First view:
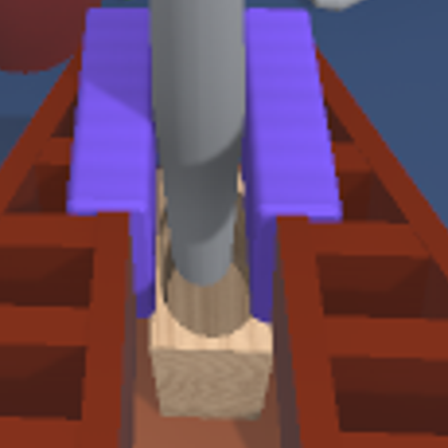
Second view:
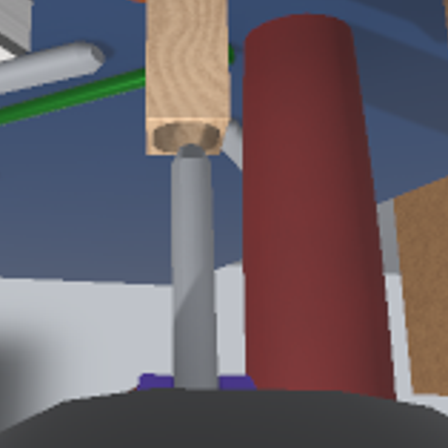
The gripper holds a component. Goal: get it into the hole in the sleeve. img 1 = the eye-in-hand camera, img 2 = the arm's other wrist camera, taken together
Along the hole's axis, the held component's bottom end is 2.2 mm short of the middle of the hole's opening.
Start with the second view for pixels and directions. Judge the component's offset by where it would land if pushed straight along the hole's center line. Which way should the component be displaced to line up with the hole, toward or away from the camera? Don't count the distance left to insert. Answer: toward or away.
toward
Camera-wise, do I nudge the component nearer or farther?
nearer
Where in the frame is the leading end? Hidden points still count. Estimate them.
[190, 152]
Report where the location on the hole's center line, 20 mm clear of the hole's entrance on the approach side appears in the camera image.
[186, 235]
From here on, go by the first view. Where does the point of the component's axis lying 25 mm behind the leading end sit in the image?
[200, 182]
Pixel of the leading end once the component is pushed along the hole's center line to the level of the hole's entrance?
[201, 238]
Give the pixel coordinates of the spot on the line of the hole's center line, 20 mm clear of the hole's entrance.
[209, 203]
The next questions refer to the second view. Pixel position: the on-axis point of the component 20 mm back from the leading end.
[192, 246]
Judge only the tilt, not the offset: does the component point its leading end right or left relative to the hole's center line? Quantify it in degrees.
0.5° left
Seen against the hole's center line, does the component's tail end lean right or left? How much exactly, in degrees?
0.5° right
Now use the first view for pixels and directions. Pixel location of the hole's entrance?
[209, 253]
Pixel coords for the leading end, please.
[201, 233]
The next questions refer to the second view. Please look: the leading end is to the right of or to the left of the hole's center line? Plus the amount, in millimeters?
1 mm right
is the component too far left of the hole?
no
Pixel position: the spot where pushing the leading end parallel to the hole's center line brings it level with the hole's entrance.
[190, 141]
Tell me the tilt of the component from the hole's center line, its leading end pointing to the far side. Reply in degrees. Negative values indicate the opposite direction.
4.4
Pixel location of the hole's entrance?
[185, 138]
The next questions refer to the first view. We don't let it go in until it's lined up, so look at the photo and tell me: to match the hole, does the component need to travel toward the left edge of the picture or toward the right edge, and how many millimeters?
Toward the right edge, 1 mm
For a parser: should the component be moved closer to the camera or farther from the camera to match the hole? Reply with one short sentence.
It should be moved closer to the camera.
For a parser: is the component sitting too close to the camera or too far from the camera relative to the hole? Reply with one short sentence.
It is too far from the camera.
